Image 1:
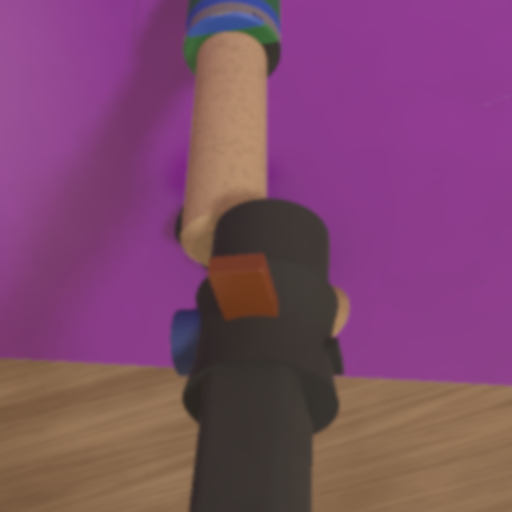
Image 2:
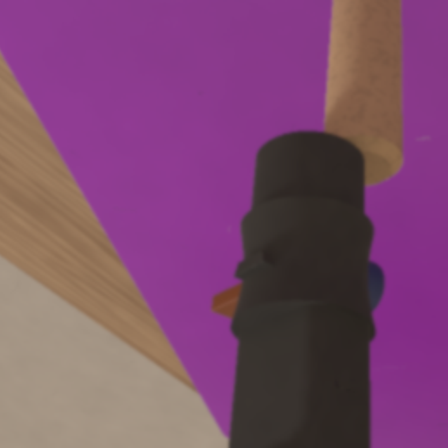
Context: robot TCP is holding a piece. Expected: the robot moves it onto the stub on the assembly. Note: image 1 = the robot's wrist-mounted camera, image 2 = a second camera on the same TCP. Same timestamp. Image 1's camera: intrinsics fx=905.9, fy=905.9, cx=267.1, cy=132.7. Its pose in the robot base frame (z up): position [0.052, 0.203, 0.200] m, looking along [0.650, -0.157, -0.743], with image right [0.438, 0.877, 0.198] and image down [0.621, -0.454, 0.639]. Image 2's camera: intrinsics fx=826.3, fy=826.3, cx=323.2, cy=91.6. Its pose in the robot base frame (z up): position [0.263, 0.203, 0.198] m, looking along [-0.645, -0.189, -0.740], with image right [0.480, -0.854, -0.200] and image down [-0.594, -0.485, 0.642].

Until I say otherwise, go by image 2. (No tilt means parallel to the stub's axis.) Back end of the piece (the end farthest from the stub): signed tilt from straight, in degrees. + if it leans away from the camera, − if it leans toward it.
2.5°
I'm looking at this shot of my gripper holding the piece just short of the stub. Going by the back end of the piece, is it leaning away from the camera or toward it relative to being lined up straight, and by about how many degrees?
Away from the camera, 2.5°
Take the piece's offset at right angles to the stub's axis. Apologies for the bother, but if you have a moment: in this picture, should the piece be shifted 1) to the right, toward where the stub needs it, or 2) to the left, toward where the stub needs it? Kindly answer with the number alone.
1
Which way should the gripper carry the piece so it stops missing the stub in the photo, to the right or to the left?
It should carry it to the right.
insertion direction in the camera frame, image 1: [0.00, -0.68, 0.73]
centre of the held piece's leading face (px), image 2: [310, 161]
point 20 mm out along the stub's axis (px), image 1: [218, 349]
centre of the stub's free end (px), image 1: [223, 250]
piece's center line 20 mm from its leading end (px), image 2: [305, 265]
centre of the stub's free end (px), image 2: [362, 169]
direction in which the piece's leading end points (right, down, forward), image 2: [0.02, -0.78, 0.62]
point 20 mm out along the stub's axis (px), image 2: [359, 268]
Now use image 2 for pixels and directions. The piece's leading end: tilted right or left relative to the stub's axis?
left
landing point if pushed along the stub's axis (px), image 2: [310, 154]
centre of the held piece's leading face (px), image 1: [271, 236]
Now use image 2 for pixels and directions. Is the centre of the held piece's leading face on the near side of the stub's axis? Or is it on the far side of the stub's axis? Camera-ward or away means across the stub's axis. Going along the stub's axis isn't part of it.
near side
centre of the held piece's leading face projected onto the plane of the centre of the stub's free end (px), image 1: [271, 229]
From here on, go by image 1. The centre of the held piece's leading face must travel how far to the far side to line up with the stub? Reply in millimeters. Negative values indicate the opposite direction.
5.7
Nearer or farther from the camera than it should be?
nearer
